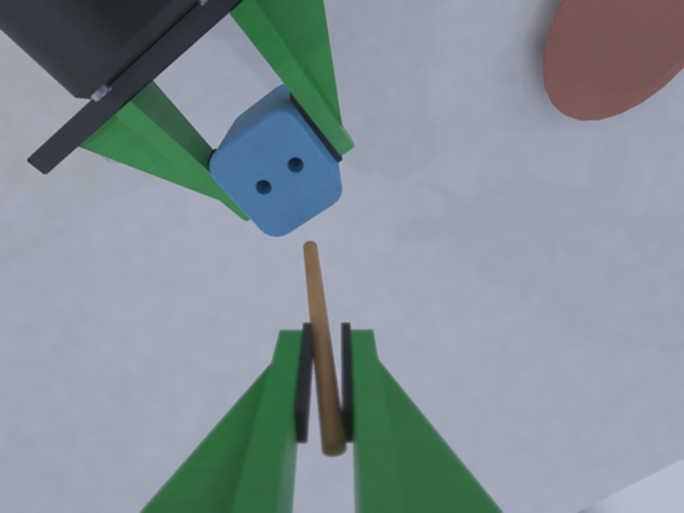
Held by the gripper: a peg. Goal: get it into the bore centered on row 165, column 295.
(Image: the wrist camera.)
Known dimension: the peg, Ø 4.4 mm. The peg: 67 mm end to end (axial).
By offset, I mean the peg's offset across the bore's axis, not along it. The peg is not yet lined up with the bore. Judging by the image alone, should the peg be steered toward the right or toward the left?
Toward the left

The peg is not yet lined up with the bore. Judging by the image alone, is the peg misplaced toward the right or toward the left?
Toward the right

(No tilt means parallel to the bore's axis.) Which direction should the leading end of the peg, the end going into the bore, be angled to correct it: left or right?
right

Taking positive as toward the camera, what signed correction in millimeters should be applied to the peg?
+24.6 mm

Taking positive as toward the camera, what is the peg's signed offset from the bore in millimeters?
-24.6 mm

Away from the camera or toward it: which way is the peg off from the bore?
away
